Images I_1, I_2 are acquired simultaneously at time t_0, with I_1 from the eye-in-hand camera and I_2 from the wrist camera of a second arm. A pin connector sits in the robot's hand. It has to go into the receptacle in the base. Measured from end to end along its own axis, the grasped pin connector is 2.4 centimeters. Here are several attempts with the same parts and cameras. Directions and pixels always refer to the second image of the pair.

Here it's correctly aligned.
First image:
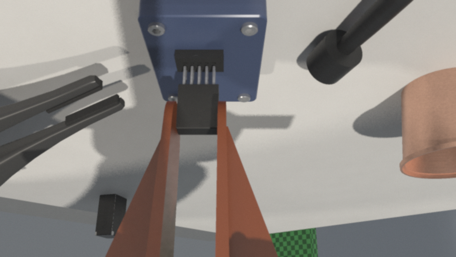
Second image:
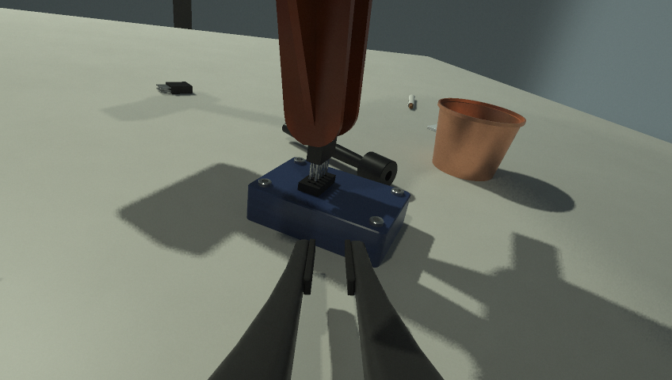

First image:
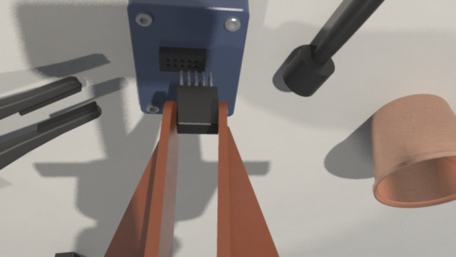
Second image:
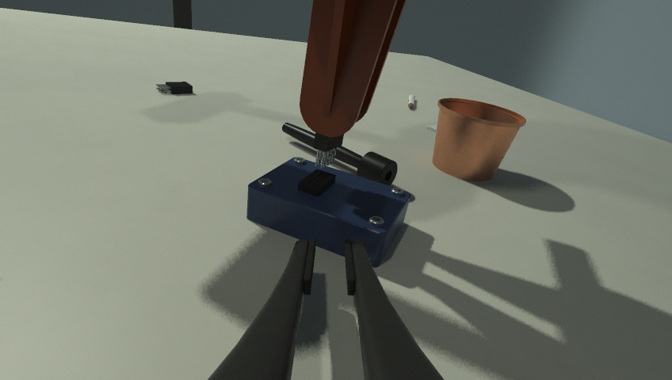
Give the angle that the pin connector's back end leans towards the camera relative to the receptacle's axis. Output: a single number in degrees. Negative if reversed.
-3.5

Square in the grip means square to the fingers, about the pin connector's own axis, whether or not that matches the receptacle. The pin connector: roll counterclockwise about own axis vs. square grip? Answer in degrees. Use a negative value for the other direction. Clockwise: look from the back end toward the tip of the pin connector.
-9.6

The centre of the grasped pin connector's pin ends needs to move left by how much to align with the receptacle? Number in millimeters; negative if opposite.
2.0

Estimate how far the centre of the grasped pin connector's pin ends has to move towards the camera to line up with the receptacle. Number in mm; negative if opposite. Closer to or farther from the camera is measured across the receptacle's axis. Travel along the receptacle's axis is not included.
4.5

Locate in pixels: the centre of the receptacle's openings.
[317, 178]

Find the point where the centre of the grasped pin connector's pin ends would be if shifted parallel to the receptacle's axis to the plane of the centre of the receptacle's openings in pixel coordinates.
[323, 174]

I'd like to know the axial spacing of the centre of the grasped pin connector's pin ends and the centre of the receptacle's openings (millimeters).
4.9 mm

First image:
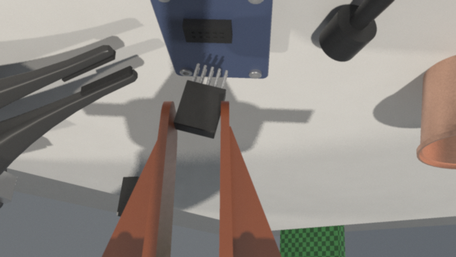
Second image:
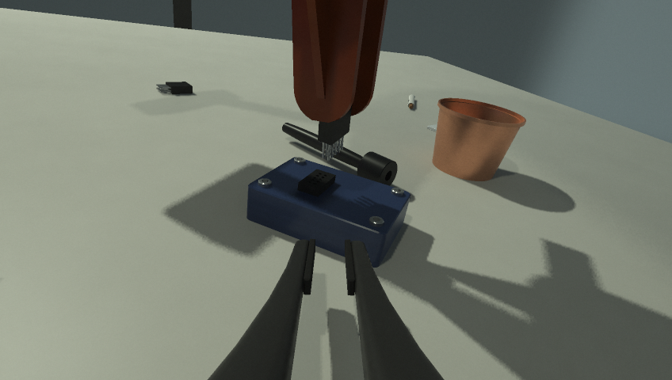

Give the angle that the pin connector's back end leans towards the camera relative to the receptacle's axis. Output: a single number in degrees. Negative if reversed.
9.3

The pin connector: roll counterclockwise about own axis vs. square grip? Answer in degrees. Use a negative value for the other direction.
-2.4

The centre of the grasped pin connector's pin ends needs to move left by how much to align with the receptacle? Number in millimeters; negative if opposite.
4.4

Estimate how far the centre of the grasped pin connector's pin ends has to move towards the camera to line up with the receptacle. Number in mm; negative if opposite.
0.9

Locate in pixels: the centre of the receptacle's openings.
[317, 178]

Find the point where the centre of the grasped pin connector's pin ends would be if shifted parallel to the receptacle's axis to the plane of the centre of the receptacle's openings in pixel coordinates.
[328, 179]

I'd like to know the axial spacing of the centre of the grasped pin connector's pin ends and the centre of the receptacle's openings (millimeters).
11.5 mm
